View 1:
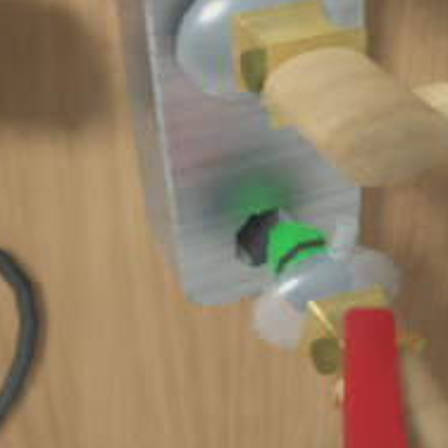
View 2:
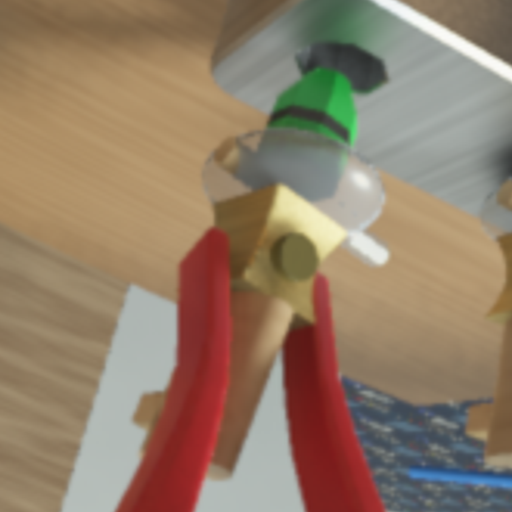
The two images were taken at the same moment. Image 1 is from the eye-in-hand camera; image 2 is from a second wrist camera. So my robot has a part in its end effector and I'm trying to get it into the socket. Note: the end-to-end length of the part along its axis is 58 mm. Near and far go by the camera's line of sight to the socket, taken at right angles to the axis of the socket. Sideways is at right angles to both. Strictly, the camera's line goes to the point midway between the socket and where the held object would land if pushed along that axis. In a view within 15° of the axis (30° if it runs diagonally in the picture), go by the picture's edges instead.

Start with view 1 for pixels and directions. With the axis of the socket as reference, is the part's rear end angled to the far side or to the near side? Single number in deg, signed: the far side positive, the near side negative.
6
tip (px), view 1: (284, 233)
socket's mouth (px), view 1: (265, 238)
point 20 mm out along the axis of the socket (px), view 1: (313, 301)
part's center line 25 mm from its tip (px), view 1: (345, 325)
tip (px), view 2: (329, 81)
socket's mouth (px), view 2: (342, 68)
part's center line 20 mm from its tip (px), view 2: (286, 199)
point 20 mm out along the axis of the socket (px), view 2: (314, 196)
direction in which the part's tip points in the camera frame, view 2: [0.34, -0.75, 0.56]
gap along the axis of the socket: 0.5 mm
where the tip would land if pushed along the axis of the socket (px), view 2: (329, 78)
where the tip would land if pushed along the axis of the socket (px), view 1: (282, 231)
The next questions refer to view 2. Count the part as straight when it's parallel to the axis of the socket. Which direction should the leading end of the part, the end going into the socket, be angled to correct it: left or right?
left
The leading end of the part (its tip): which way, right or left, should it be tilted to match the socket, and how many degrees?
Left, 6°
